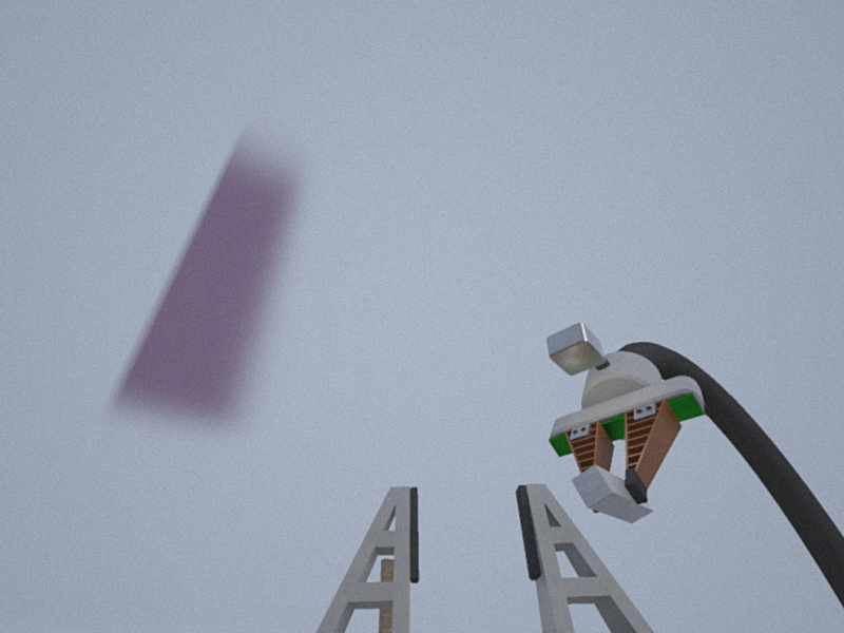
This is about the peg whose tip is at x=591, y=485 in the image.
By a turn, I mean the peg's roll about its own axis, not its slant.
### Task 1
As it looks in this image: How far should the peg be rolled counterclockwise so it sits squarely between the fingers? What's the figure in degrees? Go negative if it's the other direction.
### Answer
-17.6
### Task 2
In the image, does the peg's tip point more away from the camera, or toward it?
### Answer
Toward
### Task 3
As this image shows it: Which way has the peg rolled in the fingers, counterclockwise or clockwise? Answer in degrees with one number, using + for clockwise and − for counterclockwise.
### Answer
-17.6
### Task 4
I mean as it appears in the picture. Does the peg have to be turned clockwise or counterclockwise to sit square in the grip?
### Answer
Clockwise
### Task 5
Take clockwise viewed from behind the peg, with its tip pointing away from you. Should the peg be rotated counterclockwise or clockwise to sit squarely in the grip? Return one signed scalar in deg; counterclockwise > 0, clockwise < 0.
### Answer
17.6
